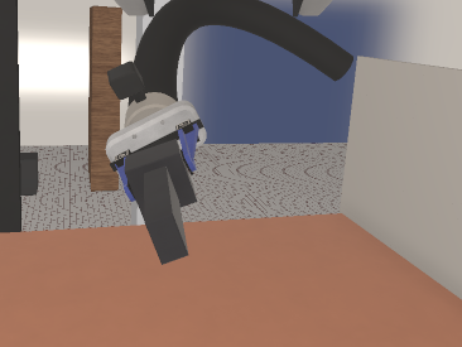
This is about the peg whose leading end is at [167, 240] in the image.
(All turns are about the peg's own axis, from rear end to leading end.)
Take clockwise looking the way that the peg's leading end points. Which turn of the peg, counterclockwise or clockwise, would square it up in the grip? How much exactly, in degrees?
clockwise, 8 deg
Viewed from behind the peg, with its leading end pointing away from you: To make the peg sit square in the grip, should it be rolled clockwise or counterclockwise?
clockwise
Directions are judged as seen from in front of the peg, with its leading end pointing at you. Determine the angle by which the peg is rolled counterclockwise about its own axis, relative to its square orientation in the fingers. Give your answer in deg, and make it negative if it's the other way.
-8
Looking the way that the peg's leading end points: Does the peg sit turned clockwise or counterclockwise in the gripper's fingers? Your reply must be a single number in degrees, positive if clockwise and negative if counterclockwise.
-8
